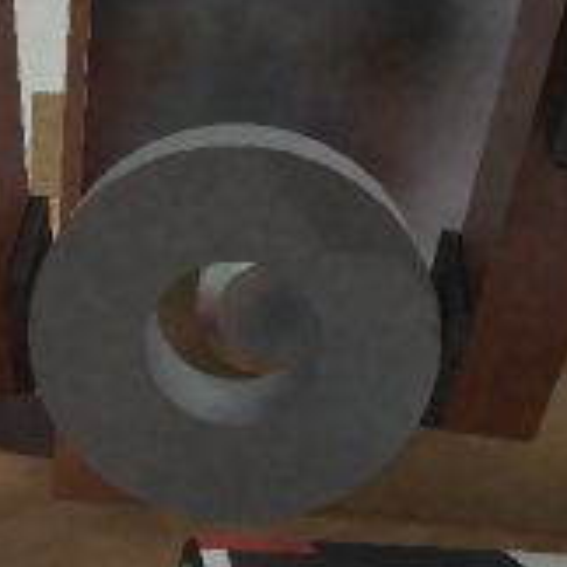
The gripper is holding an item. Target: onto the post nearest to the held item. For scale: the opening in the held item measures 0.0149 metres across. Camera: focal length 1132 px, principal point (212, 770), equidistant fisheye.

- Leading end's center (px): (237, 307)
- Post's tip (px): (268, 312)
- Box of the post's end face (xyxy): [216, 263, 319, 360]
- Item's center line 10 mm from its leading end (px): (234, 344)
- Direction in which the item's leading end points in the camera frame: [0.05, -0.67, 0.74]
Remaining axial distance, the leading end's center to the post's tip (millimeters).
Hard to tell from nearly end-on: about 3 to 16 mm. A look from the side would settle it.
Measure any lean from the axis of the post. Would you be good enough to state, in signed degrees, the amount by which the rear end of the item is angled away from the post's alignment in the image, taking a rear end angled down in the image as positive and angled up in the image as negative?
+6°
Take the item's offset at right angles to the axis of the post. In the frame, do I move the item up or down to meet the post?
down
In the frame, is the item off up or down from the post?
up
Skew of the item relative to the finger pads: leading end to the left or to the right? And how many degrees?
0 deg
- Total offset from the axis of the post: 3.5 mm
